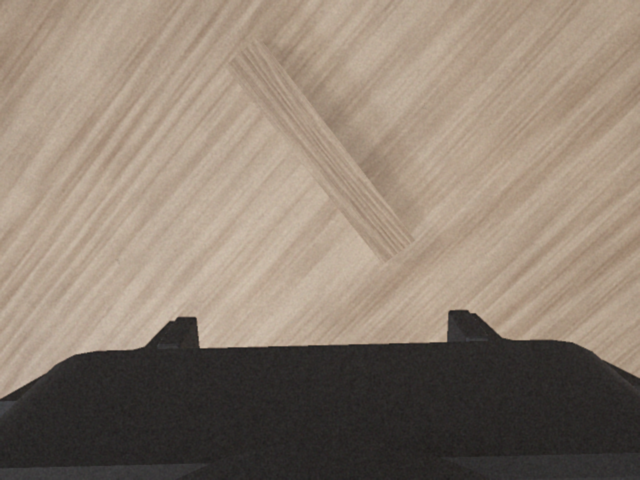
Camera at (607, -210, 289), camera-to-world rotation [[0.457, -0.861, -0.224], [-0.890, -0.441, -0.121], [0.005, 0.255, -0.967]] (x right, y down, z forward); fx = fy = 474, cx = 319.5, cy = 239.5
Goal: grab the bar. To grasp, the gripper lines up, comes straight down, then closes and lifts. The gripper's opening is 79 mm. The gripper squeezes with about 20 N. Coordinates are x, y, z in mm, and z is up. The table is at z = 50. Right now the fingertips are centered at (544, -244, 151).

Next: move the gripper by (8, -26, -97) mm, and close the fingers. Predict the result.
A finger catches its edge, and pushes it aside.

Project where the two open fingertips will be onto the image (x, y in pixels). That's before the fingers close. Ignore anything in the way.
(296, 266) and (448, 262)

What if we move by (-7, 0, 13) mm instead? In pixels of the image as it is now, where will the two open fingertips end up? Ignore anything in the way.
(180, 386) and (444, 380)

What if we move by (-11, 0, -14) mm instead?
(197, 353) and (420, 347)

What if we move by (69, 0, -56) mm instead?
(301, 142) and (497, 137)

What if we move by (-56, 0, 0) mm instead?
(136, 476) and (363, 471)

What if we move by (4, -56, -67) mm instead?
(348, 322) and (516, 317)

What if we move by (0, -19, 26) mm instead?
(241, 420) and (531, 412)

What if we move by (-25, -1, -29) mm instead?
(195, 363) and (396, 358)
